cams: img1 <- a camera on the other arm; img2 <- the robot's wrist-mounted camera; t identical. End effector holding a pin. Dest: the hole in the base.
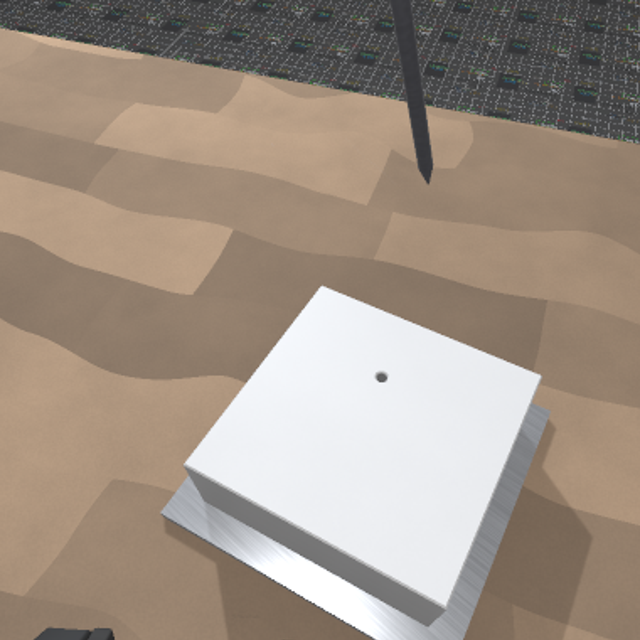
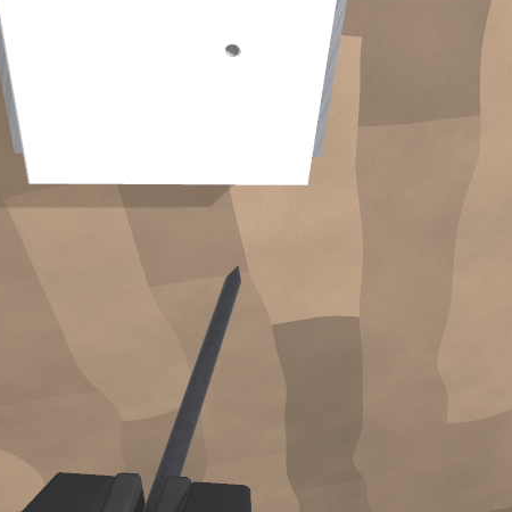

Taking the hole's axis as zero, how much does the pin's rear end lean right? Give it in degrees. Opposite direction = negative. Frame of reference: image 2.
-13
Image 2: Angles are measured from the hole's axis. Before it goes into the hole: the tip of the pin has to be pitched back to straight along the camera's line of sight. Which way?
Toward the lens
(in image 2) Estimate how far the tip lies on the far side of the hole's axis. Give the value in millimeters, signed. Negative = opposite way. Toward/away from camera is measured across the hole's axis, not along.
3.8
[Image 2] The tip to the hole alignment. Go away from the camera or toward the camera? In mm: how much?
3.8 mm toward
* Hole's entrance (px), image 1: (381, 376)
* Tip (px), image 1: (428, 183)
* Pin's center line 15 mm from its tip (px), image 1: (416, 104)
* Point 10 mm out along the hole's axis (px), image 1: (385, 355)
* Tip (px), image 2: (237, 267)
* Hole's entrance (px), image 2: (232, 51)
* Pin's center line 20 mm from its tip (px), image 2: (208, 355)
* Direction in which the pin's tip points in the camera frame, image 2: [0.06, -0.46, 0.89]
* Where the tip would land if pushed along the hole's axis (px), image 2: (220, 67)
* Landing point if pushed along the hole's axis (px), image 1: (391, 389)
